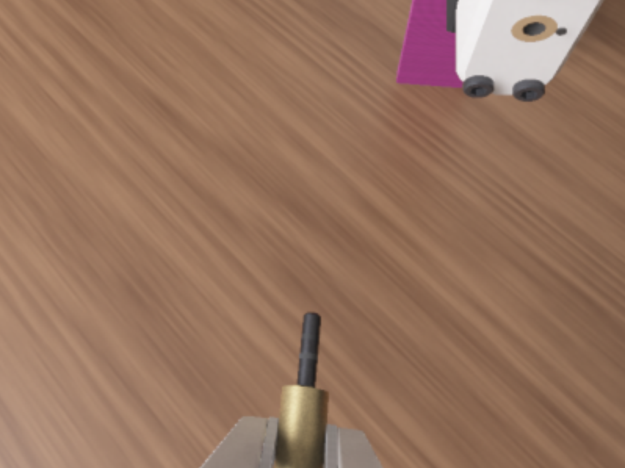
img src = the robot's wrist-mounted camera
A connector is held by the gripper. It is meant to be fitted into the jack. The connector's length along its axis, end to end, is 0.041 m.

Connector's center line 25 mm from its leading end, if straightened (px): (299, 456)
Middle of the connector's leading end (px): (312, 313)
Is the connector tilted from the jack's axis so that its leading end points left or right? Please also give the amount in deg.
0°
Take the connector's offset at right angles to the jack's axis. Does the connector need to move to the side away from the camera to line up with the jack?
No
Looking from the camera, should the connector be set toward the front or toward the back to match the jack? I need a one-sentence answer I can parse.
It should be set toward the front.
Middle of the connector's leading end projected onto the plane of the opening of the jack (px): (334, 90)
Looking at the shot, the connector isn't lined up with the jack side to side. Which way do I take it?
Right
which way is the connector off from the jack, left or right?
left
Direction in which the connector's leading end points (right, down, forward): [0.12, -0.88, 0.46]
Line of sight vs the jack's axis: 53°
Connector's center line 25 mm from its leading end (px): (299, 456)
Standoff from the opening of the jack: 51.0 mm
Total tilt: 1°
